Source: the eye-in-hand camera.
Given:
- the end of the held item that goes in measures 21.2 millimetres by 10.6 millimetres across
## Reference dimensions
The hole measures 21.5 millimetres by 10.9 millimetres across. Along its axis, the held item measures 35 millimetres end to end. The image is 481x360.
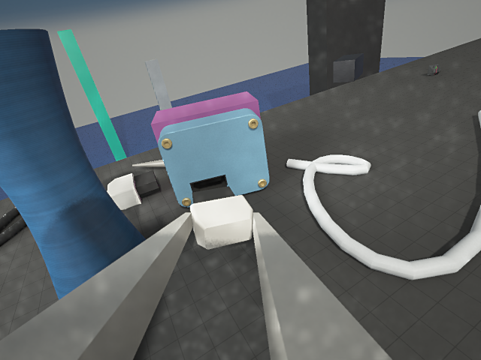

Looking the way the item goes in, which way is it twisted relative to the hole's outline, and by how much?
Clockwise, 10°

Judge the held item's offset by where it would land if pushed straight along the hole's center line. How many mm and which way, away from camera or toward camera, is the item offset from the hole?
3.9 mm toward the camera.

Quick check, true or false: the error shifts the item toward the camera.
True

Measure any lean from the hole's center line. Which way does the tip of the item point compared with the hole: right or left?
Left

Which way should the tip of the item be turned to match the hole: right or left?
Right

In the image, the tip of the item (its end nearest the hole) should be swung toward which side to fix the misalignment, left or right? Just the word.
right
